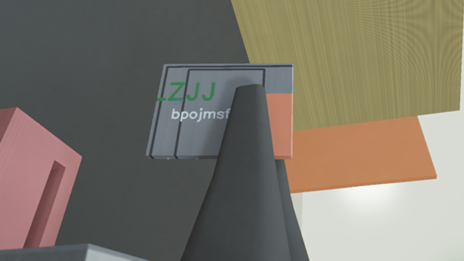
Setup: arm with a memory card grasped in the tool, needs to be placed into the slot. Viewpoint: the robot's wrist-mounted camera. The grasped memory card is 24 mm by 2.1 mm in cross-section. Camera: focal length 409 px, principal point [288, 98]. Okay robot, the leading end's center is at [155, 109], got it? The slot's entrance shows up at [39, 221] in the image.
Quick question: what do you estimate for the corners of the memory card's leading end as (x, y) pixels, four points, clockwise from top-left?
[163, 64], [165, 68], [147, 158], [144, 155]

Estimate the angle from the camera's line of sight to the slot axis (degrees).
48.8 deg

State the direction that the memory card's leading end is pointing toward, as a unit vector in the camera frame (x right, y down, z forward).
[-1.00, 0.00, 0.04]

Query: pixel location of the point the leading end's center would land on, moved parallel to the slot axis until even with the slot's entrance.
[83, 119]

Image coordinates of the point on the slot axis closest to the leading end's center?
[126, 213]

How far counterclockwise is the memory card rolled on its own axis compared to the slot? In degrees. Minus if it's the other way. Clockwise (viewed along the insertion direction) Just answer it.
6.1

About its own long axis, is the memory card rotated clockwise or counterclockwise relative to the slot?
Counterclockwise

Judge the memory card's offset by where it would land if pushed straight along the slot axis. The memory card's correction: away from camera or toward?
Toward the camera.

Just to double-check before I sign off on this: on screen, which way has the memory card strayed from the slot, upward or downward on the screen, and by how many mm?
Upward, 20.9 mm

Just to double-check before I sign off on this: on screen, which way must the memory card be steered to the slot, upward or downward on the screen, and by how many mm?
Downward, 20.9 mm

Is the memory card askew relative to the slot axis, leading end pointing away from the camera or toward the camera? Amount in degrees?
Toward, 7.9 deg

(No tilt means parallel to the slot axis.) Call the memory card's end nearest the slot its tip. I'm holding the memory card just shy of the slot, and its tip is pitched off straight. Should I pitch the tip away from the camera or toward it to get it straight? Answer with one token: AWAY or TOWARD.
AWAY
